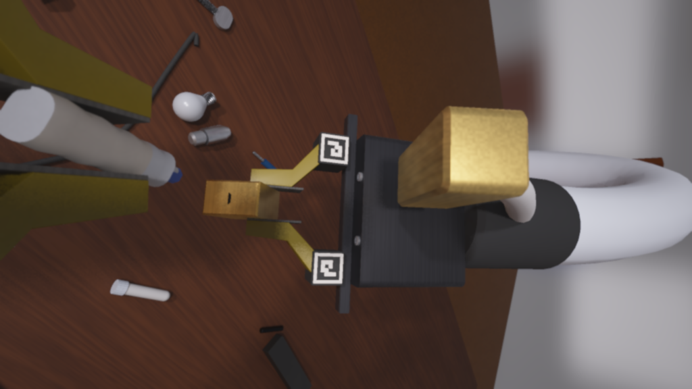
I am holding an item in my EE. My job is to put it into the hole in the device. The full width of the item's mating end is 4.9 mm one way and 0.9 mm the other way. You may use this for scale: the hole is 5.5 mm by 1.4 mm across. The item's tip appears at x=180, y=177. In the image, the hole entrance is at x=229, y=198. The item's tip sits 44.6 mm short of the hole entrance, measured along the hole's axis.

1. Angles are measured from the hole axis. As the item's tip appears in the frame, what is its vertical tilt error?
Tip tilted down

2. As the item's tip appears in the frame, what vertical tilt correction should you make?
Tip tilted up

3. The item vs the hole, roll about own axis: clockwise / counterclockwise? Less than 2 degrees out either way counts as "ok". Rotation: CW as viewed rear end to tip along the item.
Clockwise

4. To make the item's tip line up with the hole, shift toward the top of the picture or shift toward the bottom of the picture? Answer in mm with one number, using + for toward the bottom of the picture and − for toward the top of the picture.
1.9

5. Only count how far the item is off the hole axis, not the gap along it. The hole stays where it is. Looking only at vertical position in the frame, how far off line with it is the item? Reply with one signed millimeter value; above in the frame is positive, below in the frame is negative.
+1.9 mm

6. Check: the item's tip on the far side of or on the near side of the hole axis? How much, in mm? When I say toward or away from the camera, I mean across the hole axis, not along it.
Near side, 4.0 mm

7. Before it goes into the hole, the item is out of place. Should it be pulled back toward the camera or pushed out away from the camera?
Pushed out

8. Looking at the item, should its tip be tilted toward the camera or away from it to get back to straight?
toward

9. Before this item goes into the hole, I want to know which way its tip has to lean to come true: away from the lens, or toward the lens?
Toward the lens
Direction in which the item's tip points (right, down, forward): [0.00, 0.17, 0.98]
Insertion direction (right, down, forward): [0.05, 0.14, 0.99]
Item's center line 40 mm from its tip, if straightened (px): x=41, y=132
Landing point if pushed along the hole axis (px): x=238, y=196
